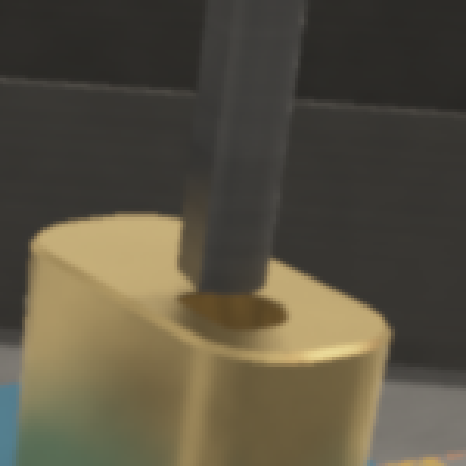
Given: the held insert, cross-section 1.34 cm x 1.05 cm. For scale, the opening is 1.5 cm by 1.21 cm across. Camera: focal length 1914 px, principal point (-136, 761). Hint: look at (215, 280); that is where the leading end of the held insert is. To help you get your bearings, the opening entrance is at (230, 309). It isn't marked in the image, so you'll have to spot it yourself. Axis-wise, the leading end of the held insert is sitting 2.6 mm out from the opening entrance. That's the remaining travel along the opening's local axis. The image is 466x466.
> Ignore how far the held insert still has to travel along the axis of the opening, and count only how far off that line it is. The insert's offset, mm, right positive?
-2 mm
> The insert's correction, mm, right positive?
2 mm
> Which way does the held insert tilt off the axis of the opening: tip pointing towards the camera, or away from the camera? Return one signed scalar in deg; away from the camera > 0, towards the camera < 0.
-3
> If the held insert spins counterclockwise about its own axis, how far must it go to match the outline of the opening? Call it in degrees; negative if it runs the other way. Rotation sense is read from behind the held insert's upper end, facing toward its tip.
20
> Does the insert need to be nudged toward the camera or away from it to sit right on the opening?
Toward it
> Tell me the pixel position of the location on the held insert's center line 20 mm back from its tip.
(235, 123)
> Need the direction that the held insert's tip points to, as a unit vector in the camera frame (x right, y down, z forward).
[-0.03, 0.87, 0.50]
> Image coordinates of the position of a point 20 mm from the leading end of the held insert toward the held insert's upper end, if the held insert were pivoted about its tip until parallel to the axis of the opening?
(236, 125)
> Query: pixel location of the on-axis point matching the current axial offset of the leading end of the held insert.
(233, 289)
